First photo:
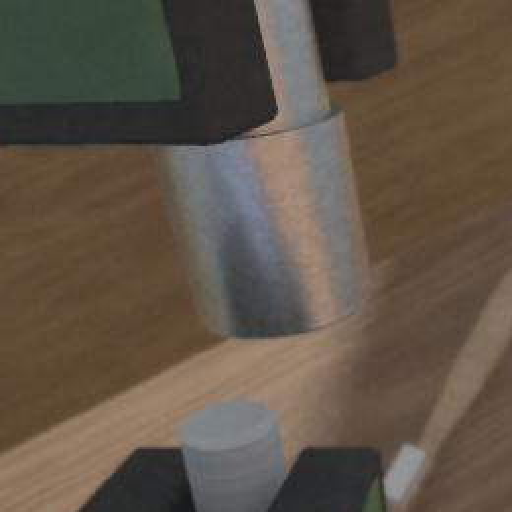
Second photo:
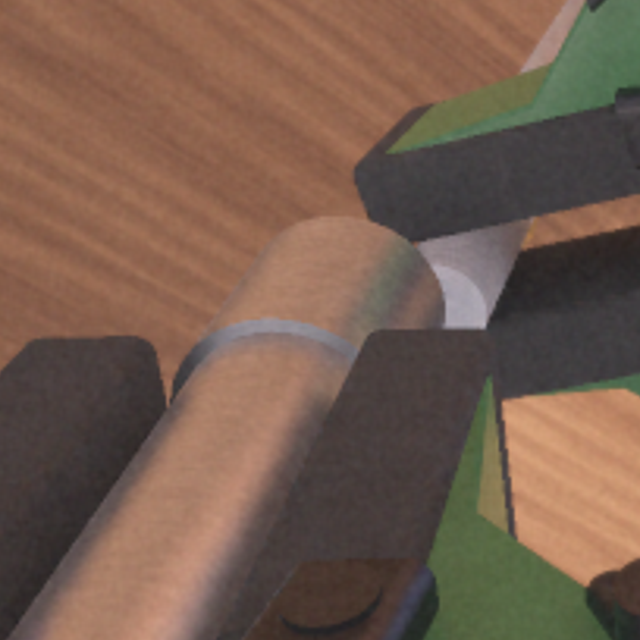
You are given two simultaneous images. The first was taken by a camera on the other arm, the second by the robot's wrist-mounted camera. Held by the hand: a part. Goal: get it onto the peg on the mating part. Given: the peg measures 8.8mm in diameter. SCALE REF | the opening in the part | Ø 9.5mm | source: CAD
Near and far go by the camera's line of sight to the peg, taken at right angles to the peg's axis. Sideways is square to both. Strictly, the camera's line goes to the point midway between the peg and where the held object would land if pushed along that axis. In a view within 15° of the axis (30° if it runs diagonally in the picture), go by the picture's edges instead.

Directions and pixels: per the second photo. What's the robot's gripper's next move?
Swing the part's rear end 3° to the left, pivoting on its leading end. Shift the part 0.6 cm to the right and 0.3 cm away from the viewer. Then guide it straight on.
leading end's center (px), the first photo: (289, 303)
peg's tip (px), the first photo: (226, 417)
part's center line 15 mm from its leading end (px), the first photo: (250, 137)
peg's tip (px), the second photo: (434, 315)
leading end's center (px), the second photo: (348, 303)
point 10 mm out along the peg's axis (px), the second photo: (405, 369)
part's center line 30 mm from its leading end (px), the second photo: (216, 545)
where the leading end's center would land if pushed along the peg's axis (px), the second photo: (384, 250)
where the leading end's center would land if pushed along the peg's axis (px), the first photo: (305, 406)
